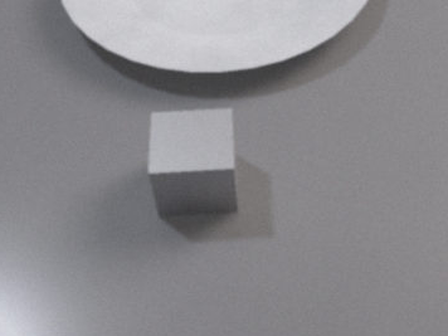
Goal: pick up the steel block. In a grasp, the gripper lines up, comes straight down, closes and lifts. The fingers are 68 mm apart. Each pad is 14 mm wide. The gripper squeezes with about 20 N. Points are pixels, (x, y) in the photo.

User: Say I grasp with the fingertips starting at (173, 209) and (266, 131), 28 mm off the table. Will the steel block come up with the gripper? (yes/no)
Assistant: no
